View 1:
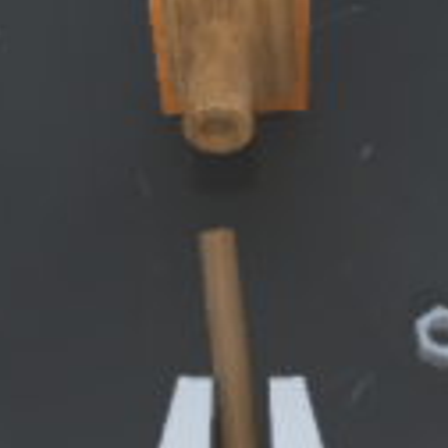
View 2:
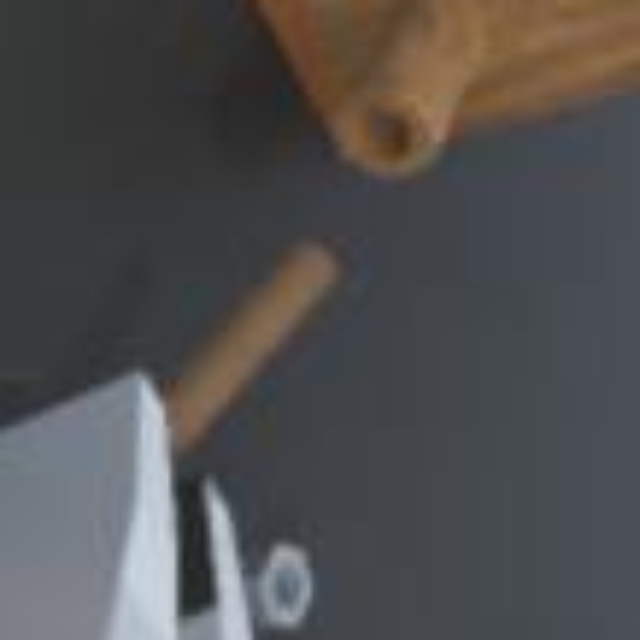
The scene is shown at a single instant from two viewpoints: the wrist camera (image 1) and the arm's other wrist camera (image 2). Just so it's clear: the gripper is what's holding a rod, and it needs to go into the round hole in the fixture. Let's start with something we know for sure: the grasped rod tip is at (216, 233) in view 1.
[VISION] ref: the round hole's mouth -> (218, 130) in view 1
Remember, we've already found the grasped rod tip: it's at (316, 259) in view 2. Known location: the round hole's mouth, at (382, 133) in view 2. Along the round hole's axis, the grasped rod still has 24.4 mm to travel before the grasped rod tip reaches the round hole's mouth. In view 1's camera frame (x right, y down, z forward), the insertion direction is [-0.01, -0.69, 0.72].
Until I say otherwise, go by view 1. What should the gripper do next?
Swing the rod's tail end 6.8° left and 23.8° to the near side, pivoting on its tip. Then push it straight in.

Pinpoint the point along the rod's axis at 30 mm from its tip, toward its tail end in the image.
(236, 410)

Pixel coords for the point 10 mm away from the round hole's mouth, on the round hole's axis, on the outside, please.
(217, 171)

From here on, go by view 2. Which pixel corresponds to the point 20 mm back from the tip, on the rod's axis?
(194, 395)

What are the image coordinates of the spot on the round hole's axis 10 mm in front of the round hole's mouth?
(355, 182)

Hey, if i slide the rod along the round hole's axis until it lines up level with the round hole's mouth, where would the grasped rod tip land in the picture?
(386, 132)

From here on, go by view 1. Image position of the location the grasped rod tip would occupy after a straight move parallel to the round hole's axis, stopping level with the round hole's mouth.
(218, 128)
